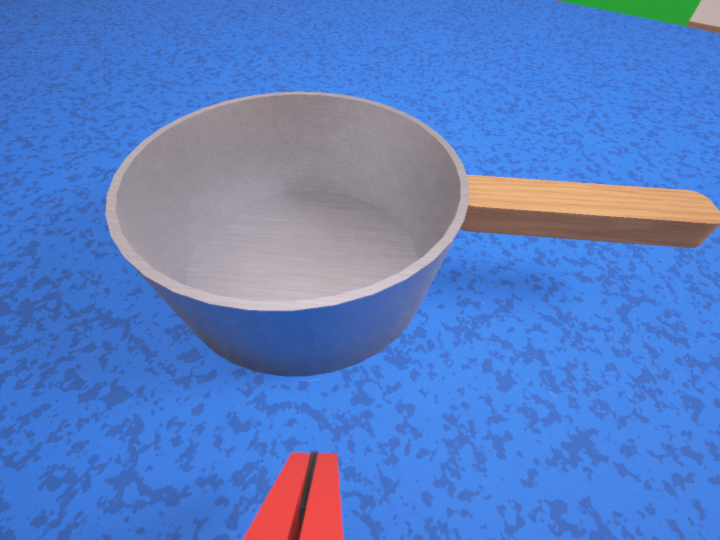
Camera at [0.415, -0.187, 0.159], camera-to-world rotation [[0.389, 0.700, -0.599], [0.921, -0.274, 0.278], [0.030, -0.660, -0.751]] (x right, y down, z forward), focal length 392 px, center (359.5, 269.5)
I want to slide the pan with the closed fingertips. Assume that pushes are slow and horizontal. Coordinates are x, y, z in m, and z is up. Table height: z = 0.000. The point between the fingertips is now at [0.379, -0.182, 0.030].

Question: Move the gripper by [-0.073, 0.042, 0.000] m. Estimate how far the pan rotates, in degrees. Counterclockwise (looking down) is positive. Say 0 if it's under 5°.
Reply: 9

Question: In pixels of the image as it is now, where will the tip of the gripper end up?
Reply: [351, 263]

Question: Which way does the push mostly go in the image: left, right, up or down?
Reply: up

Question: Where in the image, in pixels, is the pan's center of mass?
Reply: [314, 236]

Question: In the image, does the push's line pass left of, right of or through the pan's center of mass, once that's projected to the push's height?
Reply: Right of it
